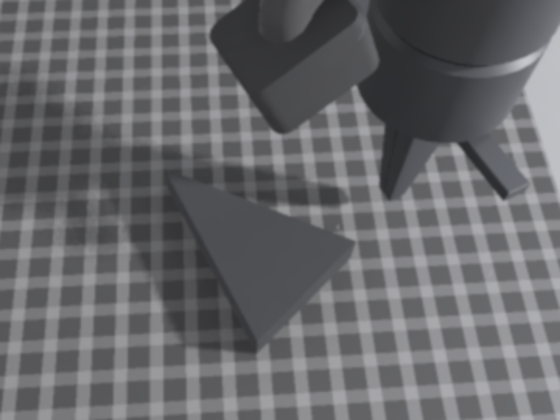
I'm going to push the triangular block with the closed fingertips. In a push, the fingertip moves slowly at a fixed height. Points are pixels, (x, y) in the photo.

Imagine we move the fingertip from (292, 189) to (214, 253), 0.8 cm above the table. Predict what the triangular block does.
It slides, and turns counterclockwise by about 40° (seen from above).
